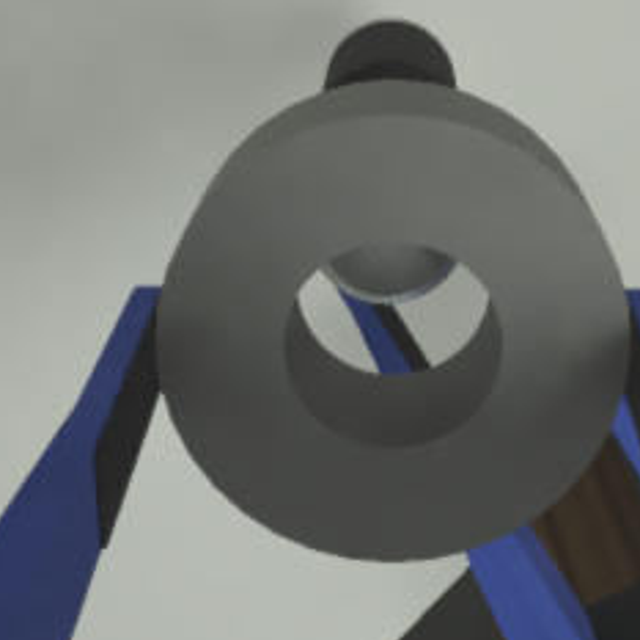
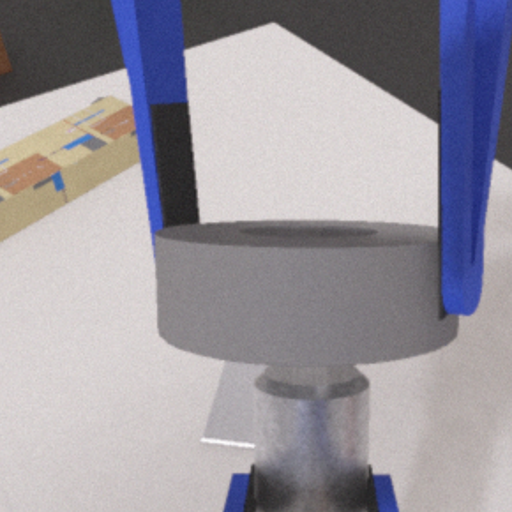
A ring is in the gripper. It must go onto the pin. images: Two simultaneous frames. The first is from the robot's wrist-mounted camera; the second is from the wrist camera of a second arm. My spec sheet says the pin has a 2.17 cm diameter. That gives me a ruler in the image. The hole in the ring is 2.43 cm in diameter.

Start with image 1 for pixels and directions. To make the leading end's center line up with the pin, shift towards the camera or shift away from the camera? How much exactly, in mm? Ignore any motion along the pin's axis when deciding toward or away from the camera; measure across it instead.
towards, 3.2 mm
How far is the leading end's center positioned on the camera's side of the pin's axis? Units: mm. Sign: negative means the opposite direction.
-3.2
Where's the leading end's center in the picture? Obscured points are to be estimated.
(393, 284)
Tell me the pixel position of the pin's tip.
(386, 233)
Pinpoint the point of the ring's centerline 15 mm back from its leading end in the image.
(393, 338)
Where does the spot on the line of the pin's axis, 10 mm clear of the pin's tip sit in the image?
(385, 262)
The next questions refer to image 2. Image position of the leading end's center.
(307, 326)
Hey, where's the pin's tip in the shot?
(312, 371)
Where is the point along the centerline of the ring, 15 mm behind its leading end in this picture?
(308, 242)
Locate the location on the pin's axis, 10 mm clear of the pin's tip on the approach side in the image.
(312, 318)
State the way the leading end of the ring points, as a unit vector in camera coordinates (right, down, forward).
[0.00, 0.98, 0.19]
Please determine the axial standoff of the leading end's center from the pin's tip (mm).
9.3 mm
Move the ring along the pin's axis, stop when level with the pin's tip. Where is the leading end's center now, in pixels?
(307, 376)
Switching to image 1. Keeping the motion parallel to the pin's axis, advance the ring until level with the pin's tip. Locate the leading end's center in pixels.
(393, 256)
